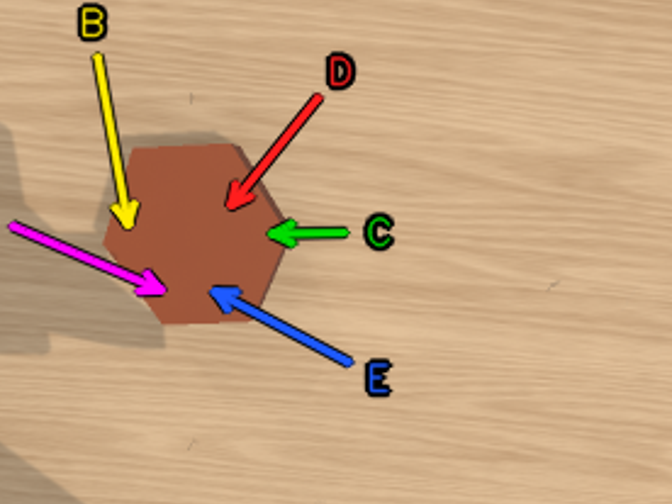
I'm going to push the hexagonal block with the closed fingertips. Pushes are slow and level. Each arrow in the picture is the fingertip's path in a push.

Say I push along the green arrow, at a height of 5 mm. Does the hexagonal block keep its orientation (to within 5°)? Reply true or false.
true
